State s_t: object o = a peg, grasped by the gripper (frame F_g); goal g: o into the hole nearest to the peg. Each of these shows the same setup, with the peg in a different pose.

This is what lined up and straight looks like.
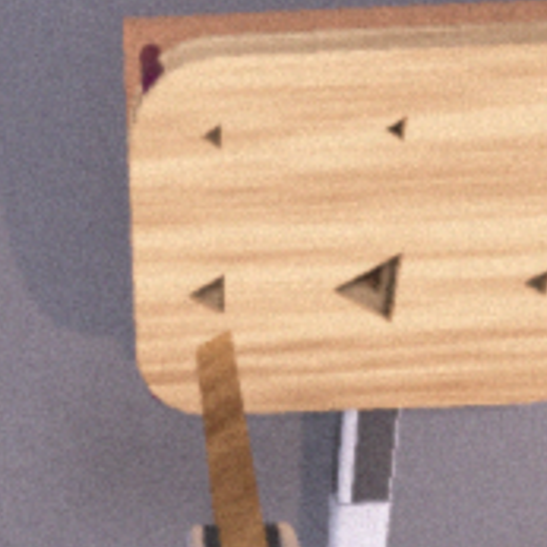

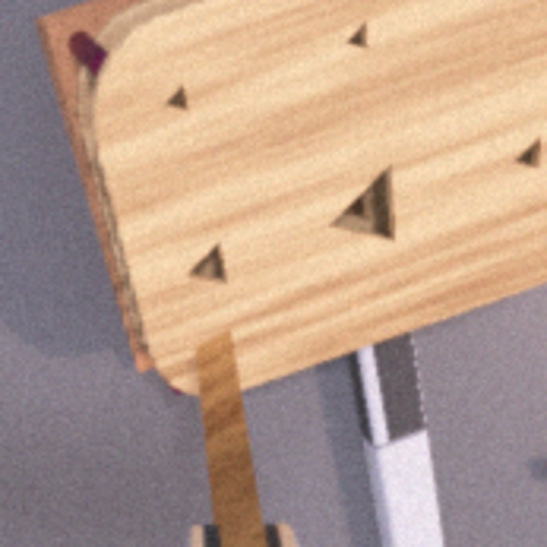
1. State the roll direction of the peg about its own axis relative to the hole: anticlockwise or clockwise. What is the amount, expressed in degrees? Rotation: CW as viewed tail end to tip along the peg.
Clockwise, 12.8 deg
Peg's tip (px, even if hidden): [217, 345]

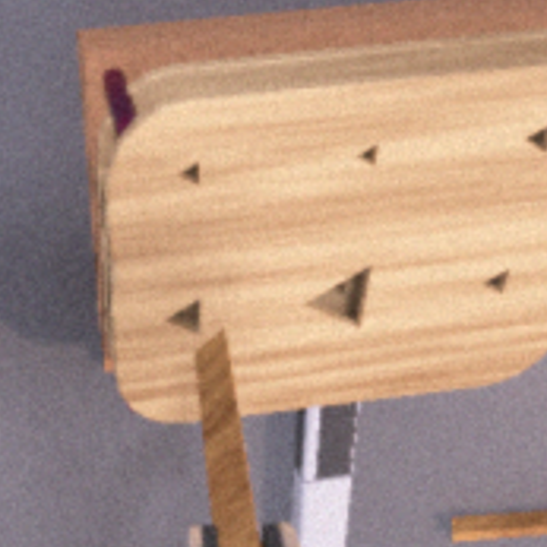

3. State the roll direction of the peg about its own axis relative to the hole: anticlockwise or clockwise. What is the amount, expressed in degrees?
Anticlockwise, 11.2 deg
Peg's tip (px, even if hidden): [216, 345]

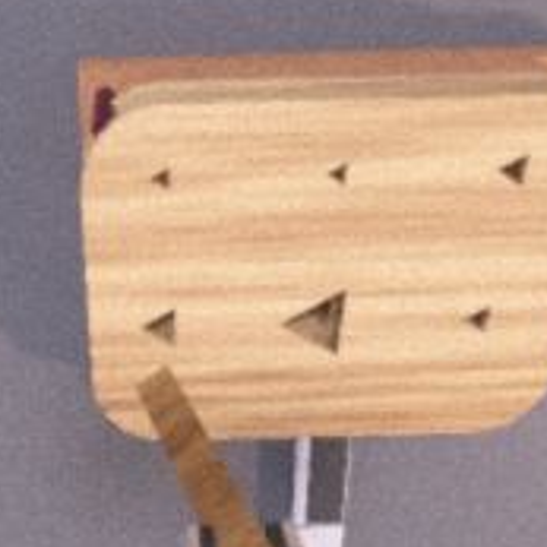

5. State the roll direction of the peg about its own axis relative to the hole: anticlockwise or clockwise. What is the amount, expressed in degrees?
Anticlockwise, 0.8 deg
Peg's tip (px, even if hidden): [156, 382]
